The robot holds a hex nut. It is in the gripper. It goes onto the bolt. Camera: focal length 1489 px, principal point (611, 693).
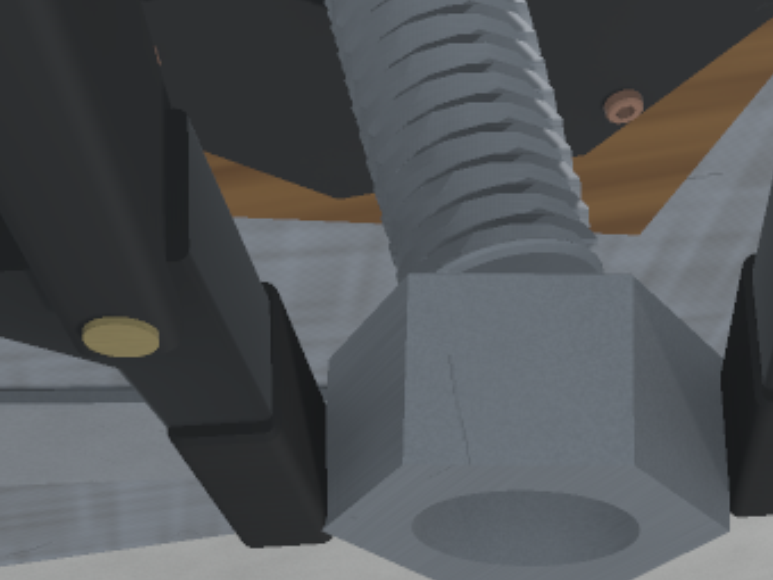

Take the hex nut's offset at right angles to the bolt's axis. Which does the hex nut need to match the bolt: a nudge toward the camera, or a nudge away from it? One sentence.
It needs a nudge away from the camera.
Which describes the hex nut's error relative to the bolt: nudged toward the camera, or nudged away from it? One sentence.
It's nudged toward the camera.
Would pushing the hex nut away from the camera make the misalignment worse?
No
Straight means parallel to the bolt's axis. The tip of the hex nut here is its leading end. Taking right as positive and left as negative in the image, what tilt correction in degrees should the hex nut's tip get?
-15°
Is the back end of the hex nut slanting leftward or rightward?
It slants leftward.
